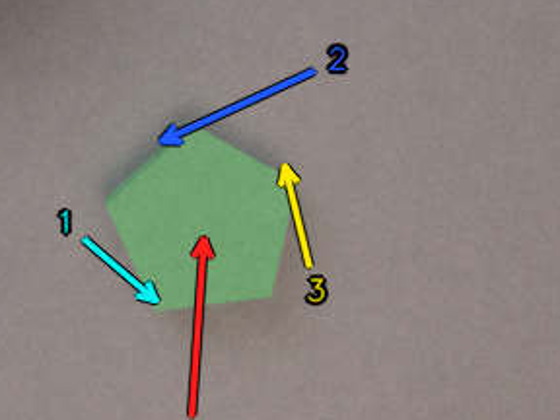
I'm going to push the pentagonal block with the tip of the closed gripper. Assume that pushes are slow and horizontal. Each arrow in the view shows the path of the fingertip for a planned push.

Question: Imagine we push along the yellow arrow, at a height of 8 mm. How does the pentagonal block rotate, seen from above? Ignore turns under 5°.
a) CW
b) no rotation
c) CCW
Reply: c
